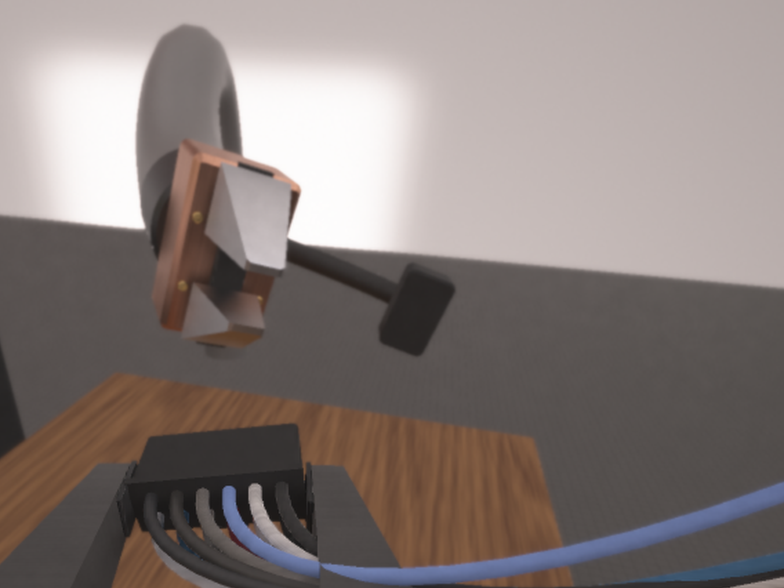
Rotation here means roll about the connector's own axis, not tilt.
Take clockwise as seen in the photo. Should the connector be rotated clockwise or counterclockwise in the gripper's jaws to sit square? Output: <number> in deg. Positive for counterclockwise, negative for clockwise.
-6.9
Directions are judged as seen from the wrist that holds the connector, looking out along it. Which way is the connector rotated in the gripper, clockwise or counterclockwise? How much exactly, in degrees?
counterclockwise, 6.9°
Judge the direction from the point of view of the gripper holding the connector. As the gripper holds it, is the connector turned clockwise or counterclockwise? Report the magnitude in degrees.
counterclockwise, 6.9°
